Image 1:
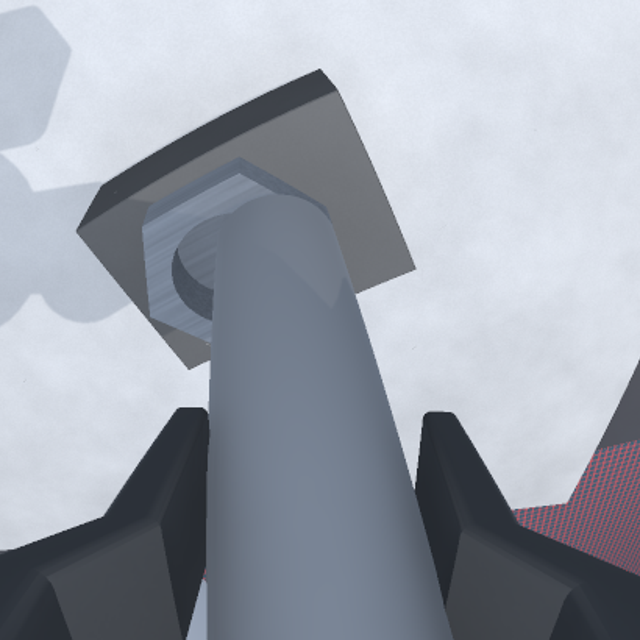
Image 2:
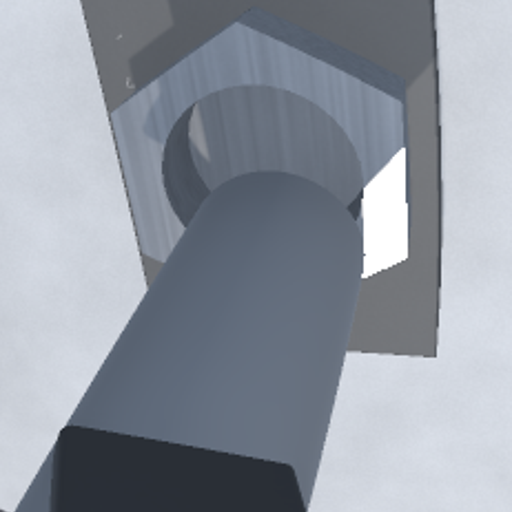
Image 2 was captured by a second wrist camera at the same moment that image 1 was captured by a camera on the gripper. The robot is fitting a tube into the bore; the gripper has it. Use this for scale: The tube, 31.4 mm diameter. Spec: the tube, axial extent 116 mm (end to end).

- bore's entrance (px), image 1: (236, 271)
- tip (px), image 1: (276, 249)
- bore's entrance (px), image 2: (260, 181)
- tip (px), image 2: (276, 251)
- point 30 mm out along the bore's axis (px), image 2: (217, 264)
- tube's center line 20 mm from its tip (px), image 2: (252, 310)
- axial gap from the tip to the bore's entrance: 1.9 mm
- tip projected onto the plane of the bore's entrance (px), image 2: (278, 246)
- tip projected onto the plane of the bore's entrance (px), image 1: (276, 246)

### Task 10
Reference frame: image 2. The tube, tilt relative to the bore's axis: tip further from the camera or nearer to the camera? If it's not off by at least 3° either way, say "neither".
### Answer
neither

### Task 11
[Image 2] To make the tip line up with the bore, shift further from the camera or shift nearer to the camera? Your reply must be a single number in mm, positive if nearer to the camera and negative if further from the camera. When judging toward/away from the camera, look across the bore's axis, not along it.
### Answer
+10.6

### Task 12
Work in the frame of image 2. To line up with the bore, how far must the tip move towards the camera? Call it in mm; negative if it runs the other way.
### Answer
+10.6
